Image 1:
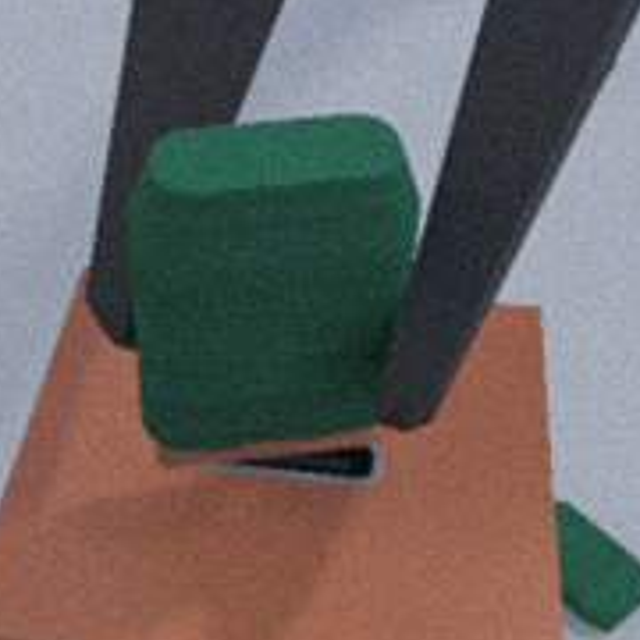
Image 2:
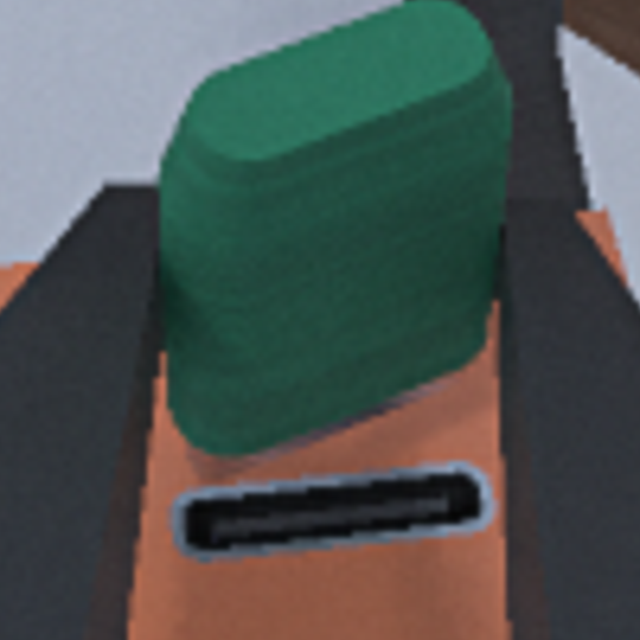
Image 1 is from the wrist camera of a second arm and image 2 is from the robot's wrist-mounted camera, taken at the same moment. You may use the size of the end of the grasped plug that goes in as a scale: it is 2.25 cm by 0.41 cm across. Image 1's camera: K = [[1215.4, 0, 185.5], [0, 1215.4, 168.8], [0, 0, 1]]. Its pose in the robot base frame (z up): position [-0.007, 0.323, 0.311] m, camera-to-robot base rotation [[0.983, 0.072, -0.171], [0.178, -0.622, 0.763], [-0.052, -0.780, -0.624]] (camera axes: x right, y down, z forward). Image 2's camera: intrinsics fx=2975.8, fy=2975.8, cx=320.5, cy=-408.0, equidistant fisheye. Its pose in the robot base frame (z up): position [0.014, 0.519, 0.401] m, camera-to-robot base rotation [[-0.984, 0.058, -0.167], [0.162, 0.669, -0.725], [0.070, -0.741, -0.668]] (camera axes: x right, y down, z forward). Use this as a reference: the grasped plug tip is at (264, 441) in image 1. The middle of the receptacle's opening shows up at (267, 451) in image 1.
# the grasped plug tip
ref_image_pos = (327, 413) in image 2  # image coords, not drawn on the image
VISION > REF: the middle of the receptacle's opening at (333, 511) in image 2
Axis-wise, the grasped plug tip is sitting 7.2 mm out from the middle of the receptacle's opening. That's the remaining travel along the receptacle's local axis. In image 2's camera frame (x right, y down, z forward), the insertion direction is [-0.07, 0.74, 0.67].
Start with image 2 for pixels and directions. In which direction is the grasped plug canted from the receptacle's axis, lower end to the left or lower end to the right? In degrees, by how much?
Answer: Right, 3 degrees
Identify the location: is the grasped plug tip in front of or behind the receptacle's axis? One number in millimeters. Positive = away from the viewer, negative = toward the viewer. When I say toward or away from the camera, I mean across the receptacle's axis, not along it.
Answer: 4.2
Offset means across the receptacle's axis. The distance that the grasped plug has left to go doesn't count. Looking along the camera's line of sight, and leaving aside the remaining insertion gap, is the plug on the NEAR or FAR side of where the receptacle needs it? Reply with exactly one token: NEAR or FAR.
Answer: FAR
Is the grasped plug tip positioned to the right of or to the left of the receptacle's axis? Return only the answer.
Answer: Left
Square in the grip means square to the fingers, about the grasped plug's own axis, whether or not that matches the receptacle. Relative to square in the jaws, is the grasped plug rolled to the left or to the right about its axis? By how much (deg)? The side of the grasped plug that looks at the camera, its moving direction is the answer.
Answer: Right, 29 degrees
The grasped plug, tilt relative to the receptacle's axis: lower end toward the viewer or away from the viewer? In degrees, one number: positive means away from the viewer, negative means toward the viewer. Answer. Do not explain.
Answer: -1
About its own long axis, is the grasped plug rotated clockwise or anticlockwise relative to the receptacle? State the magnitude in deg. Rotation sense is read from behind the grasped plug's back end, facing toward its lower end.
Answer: Anticlockwise, 18 degrees
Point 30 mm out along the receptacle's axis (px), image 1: (264, 248)
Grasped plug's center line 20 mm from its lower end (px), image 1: (269, 310)
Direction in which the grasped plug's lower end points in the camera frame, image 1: [0.02, 0.75, 0.66]
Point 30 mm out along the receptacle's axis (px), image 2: (365, 292)
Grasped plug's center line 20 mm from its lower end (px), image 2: (333, 255)
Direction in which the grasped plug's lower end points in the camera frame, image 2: [-0.02, 0.76, 0.65]
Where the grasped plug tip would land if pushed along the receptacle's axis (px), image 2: (320, 462)
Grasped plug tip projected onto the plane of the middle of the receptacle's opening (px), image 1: (264, 485)
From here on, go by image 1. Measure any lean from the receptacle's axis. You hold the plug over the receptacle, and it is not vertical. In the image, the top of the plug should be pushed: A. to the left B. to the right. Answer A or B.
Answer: A
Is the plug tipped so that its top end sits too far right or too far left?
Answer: right
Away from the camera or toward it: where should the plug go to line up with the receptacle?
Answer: Away from it
